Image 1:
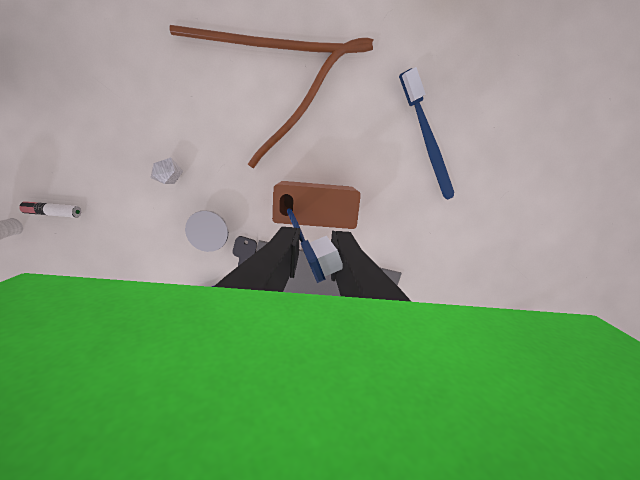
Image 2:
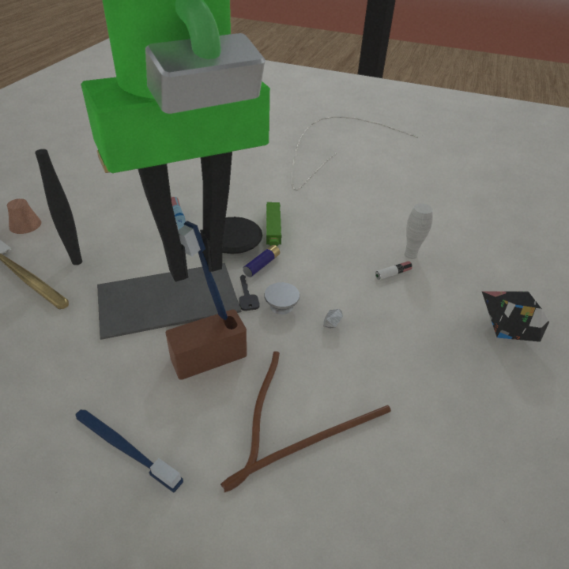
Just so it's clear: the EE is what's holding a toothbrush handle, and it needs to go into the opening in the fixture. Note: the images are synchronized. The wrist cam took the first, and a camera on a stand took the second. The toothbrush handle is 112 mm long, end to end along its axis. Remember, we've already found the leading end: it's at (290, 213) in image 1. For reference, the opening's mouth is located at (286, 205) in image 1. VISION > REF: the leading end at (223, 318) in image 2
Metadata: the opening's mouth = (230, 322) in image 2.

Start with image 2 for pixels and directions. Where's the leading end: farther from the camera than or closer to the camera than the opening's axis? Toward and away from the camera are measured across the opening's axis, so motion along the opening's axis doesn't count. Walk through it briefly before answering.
Leading end at (223, 318), opening at (230, 322)
Gap along the axis ≈ 1.2 mm
Pushed straight in, it lands at (224, 319)
Its miss has a component of 3.8 px farther from the camera
Scale that way ≈ 0.81 px/mm
Offset = 3.8 / 0.81 = 4.7 mm
Answer: farther
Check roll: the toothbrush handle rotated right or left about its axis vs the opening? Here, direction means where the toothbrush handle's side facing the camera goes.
right
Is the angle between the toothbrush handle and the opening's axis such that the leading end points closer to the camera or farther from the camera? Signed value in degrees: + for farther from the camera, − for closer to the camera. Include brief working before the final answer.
If it were straight, the toothbrush handle would be seen about 44° from end-on
It's seen about 42° from end-on
Its rear end leans 44 - 42 = 2° closer to the camera, so its leading end points farther from the camera
Answer: 2
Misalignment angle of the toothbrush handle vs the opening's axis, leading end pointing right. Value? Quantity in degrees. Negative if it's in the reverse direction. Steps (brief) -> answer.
Leading end at (223, 318)
50 mm back along its center line: (210, 280)
If it were straight, that would be at (221, 277)
The difference has a component of 10.9 px left
At about 1.21 px/mm, that's 10.9 / 1.21 = 9.0 mm
Its rear end leans asin(9.0 / 50) = 10° that way, so its leading end points right
Answer: 10
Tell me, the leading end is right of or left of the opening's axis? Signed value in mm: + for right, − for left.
-5.4
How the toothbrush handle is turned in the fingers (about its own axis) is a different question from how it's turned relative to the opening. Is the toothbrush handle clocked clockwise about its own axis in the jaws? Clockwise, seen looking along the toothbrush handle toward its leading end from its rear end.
no
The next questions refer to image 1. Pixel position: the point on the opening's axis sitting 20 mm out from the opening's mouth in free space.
(283, 209)
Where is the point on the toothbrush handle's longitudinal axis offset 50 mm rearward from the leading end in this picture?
(298, 231)
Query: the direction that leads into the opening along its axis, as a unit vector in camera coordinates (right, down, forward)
[-0.01, -0.27, 0.96]
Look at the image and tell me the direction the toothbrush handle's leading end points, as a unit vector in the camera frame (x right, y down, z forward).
[-0.20, -0.30, 0.93]
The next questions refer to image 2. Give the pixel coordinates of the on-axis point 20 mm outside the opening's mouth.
(229, 307)
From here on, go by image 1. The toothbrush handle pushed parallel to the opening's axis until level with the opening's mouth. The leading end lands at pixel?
(290, 213)
